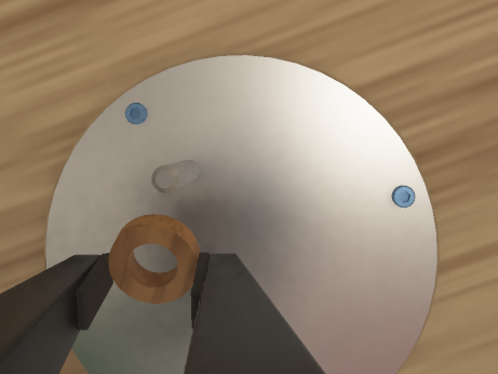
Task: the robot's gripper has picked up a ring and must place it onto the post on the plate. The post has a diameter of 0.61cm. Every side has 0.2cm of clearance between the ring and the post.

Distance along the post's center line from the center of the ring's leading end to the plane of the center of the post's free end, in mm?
Unclear when looking along the axis: roughly 0 to 10 mm. A side view would help.
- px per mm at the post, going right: 4.6
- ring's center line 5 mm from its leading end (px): (152, 265)
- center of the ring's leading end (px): (157, 251)
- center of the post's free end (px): (164, 179)
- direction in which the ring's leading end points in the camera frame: [0.04, -0.33, 0.94]
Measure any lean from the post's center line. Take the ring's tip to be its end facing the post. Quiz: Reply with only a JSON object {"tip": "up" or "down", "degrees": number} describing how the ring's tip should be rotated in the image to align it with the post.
{"tip": "down", "degrees": 20}
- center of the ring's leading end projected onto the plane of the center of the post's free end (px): (161, 247)
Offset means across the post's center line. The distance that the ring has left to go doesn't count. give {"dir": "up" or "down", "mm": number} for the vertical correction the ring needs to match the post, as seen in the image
{"dir": "up", "mm": 14.6}
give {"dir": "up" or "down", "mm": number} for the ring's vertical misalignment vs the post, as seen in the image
{"dir": "down", "mm": 14.6}
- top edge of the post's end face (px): (164, 170)
